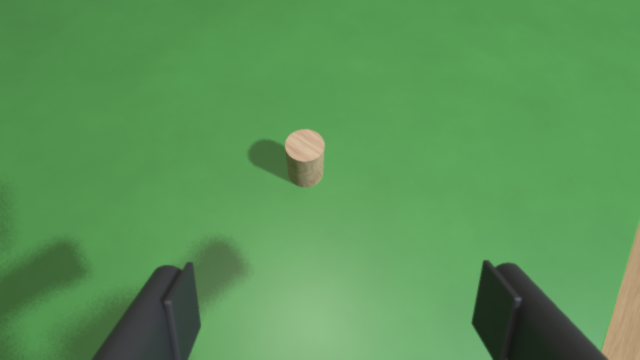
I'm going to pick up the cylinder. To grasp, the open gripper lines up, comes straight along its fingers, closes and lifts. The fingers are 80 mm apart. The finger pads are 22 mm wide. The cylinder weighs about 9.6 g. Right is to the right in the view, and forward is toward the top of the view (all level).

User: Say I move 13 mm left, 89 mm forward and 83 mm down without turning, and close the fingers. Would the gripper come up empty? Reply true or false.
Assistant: true

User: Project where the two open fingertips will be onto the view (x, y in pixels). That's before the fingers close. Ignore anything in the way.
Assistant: (237, 175) and (368, 175)

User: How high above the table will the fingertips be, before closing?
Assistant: 30 mm

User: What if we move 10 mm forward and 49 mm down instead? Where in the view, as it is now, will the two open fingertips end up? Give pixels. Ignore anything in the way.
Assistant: (233, 296) and (424, 294)

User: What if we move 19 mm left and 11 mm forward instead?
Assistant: (140, 256) and (407, 254)

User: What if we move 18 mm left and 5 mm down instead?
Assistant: (141, 298) and (410, 295)

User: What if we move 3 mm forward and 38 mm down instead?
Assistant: (226, 309) and (435, 306)

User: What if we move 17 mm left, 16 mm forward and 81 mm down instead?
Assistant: (212, 298) and (371, 296)
